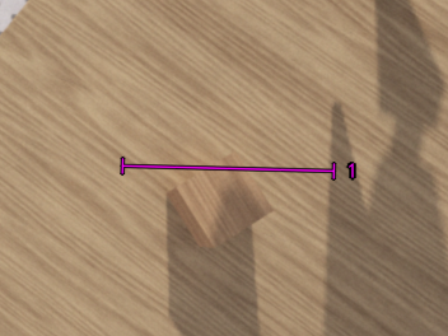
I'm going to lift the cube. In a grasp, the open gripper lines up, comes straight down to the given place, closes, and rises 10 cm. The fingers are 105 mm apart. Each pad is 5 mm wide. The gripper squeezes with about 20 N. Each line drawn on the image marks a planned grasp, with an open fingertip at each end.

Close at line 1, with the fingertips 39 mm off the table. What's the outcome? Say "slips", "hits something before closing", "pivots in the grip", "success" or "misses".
misses
